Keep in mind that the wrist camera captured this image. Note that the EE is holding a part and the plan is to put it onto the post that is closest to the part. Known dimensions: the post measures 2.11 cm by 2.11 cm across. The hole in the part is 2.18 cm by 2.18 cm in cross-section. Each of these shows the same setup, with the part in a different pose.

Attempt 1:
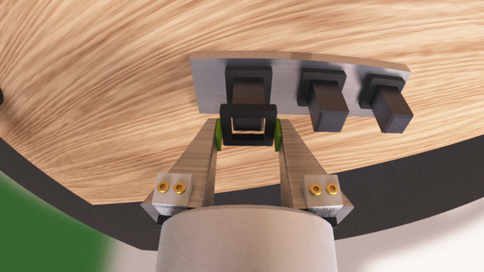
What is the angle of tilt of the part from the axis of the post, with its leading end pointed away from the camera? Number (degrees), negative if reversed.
0
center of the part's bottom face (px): (248, 122)
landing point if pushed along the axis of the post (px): (248, 122)

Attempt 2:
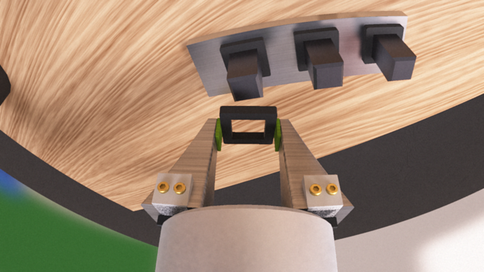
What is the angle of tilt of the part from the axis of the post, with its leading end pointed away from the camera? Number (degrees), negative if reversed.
-6
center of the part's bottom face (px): (248, 122)
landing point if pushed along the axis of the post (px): (248, 102)

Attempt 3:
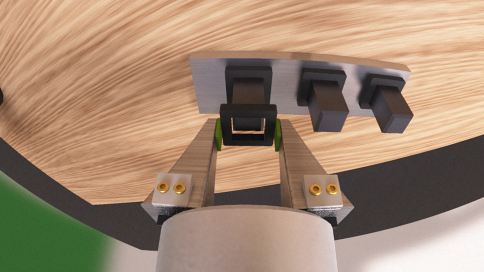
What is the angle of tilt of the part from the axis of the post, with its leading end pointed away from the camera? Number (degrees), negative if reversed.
0
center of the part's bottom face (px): (248, 122)
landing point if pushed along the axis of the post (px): (248, 122)

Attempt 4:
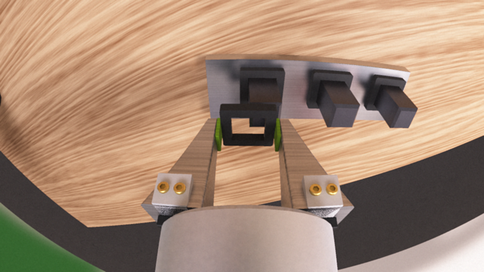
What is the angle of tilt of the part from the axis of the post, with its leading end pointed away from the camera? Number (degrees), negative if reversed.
-8
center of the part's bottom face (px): (248, 122)
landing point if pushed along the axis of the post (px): (248, 118)

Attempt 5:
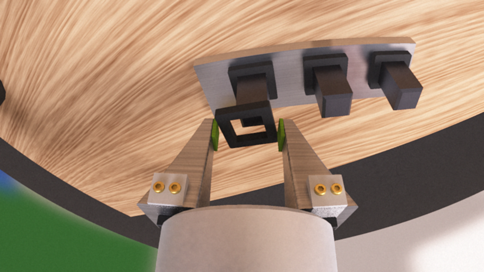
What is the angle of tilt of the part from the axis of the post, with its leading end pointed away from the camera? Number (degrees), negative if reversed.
-1
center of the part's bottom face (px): (248, 122)
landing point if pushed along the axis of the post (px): (248, 116)
